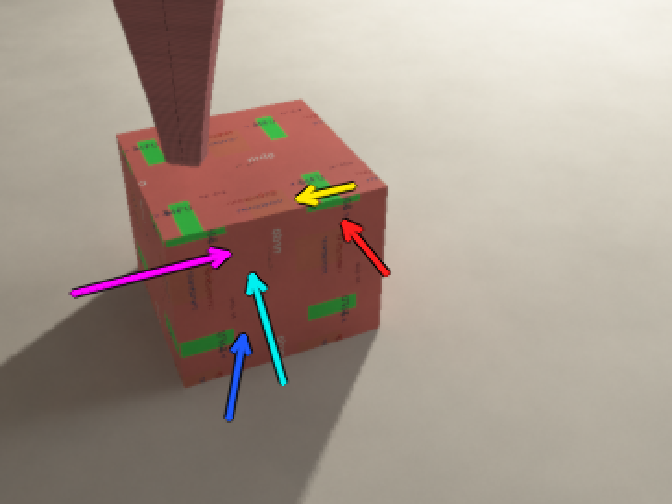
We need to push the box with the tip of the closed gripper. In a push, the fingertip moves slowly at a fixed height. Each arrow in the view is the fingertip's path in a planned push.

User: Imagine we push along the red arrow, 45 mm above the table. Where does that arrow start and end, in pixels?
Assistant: From (386, 273) to (344, 222)

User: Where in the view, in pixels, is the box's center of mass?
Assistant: (247, 231)

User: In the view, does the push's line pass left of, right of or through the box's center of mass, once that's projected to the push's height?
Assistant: Right of it

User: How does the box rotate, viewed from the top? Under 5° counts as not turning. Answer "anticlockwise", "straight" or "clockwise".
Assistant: anticlockwise
